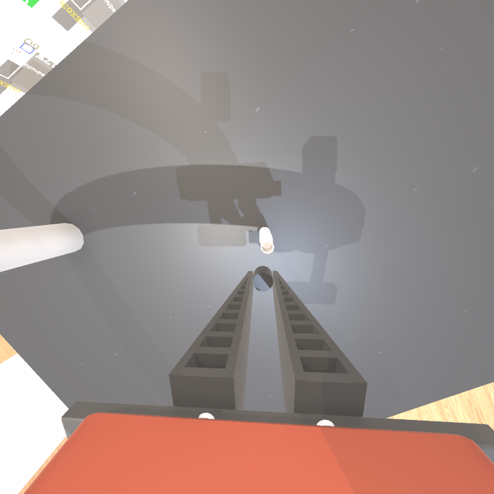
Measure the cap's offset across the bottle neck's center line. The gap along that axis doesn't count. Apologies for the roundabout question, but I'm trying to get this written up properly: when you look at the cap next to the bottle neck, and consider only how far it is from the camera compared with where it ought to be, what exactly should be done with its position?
Move it closer to the camera
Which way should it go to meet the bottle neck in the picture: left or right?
Right
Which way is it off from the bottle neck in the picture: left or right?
Left
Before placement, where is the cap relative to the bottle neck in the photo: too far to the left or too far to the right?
It's too far to the left.
